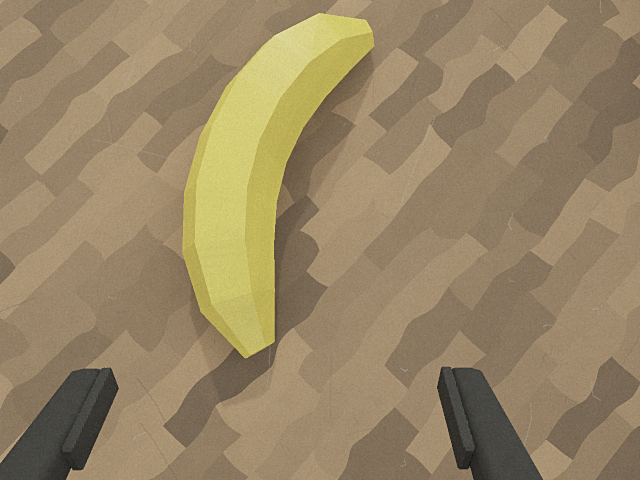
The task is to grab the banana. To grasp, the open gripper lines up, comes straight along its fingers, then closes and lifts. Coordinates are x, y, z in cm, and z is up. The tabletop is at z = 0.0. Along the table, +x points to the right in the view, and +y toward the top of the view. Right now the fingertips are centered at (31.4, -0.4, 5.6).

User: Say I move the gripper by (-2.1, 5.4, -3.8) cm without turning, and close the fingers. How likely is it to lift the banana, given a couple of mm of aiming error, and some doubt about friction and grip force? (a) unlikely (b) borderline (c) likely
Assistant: b
